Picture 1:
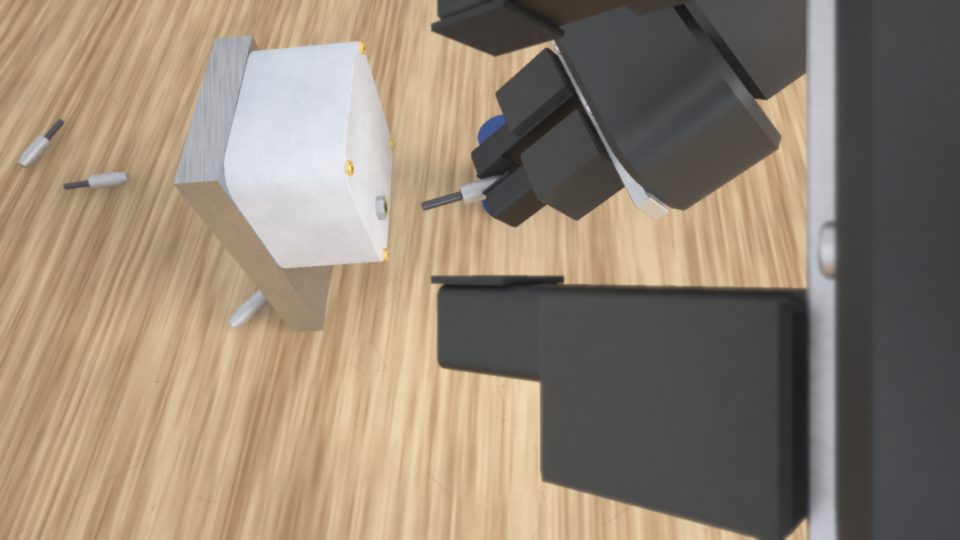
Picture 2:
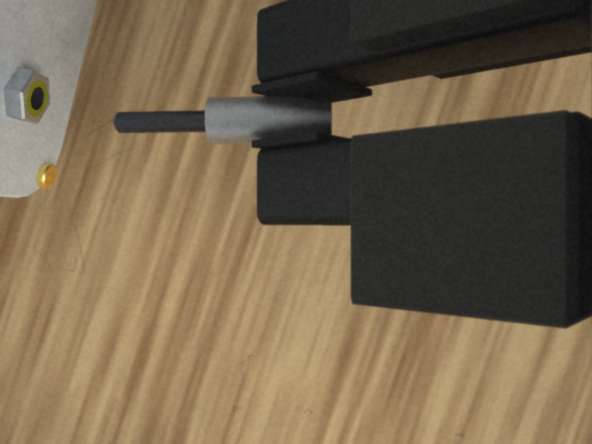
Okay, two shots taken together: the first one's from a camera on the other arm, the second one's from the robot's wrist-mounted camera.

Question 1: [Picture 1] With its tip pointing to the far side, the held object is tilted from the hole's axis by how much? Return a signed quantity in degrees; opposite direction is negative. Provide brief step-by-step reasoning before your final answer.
If it were straight, the held object would be seen about 81° from end-on
It's seen about 89° from end-on
Its rear end leans 89 - 81 = 8° to the far side, so its tip points to the near side
=> -8

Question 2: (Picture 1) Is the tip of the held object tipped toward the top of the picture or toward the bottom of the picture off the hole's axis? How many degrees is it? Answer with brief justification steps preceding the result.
Tip at (422, 206)
20 mm back along its center line: (466, 194)
If it were straight, that would be at (468, 203)
The difference has a component of 9.5 px toward the top of the picture
At about 2.33 px/mm, that's 9.5 / 2.33 = 4.1 mm
Its rear end leans asin(4.1 / 20) = 12° that way, so its tip points toward the bottom of the picture
=> 12 deg down
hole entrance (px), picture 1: (385, 207)
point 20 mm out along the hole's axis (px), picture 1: (431, 203)
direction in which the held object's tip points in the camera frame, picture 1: [-0.96, 0.28, -0.04]
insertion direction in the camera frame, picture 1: [-1.00, 0.07, 0.07]
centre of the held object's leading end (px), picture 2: (116, 122)
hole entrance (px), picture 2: (37, 98)
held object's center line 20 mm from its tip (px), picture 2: (221, 120)
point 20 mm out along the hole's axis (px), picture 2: (137, 122)
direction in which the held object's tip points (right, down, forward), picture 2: [-1.00, 0.00, 0.09]
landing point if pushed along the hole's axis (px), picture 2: (37, 103)
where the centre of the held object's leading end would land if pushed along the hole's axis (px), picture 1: (385, 209)
